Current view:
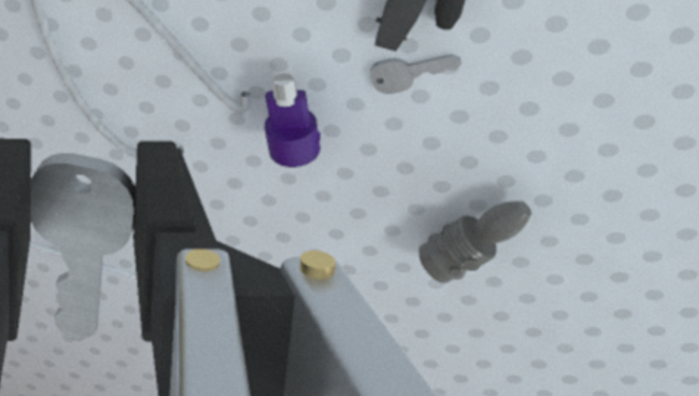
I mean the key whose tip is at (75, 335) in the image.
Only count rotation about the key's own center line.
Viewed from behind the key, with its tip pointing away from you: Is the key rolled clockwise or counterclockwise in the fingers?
Clockwise
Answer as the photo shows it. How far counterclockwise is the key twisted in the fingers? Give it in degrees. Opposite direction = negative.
-16
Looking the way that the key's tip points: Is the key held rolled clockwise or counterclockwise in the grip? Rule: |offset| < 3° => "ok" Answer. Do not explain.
Clockwise
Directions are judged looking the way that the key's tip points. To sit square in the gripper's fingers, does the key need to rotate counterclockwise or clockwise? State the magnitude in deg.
Counterclockwise, 16°
